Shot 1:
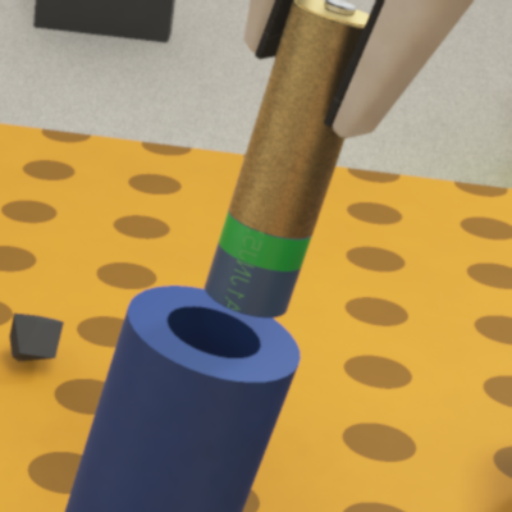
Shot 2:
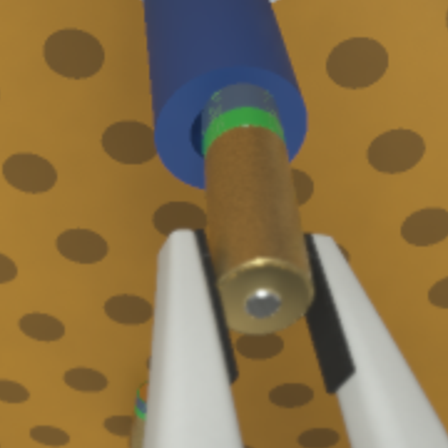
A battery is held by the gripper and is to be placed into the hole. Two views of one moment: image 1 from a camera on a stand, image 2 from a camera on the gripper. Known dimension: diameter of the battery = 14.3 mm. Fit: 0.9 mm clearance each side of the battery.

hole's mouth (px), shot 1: x=213, y=331
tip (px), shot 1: x=245, y=299
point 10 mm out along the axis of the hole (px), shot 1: x=231, y=280
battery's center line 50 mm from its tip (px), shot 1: x=338, y=11
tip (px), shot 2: x=239, y=116
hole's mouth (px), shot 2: x=231, y=131
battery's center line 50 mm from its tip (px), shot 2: x=262, y=300
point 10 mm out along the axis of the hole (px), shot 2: x=237, y=164
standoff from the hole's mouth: 4 mm
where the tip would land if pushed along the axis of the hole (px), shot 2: x=237, y=102
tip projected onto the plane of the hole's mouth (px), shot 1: x=237, y=322

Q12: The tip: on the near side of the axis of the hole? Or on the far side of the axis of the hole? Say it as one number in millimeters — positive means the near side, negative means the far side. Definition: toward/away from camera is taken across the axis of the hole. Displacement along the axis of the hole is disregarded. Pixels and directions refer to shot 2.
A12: 6

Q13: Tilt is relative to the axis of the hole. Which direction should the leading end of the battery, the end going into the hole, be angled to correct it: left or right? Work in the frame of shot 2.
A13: left

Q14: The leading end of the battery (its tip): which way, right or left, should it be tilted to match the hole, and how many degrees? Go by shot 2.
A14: Left, 2°

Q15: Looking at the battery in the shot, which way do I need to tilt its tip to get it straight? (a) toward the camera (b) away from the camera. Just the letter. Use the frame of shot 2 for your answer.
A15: a

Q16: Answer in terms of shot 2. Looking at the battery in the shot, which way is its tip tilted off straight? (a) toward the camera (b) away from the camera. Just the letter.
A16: b
